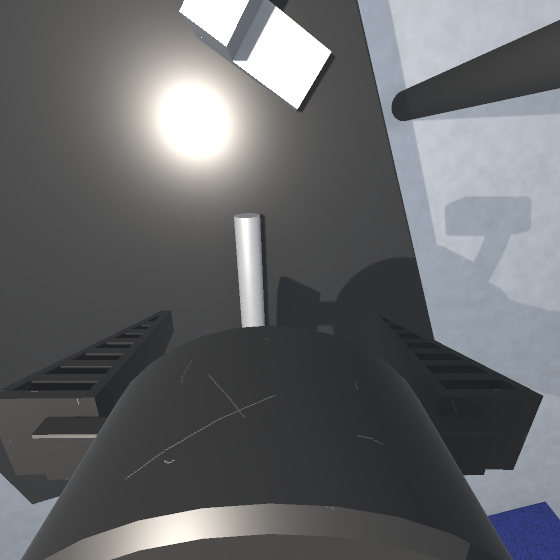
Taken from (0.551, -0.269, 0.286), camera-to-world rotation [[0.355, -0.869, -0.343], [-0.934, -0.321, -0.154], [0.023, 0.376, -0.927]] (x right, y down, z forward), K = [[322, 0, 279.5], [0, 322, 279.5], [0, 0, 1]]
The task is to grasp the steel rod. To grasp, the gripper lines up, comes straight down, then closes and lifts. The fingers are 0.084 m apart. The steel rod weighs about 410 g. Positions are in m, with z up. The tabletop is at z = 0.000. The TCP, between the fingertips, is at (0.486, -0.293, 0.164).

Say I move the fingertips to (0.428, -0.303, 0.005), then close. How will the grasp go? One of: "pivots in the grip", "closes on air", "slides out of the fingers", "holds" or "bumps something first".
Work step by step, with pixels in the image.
Open fingertips: (216, 292) and (304, 293)
Their height above the table: 0.005 m
Way in: clear.
The fingers overlap it by 0.018 m from their tips.
Width at the pads: 0.022 m
Once gripped, the pads press on it head-on.
Weight: about 410 g
Center of mass: (251, 288), 0.007 m horizontally from the middle of where it's gripped
The pads can hold that.
Answer: holds

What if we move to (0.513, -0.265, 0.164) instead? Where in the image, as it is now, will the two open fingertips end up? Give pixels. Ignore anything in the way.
(118, 241) and (335, 243)

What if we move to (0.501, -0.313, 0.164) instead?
(229, 306) and (426, 306)

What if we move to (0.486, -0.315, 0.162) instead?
(223, 334) and (411, 334)

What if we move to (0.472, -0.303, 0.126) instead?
(204, 314) and (355, 314)
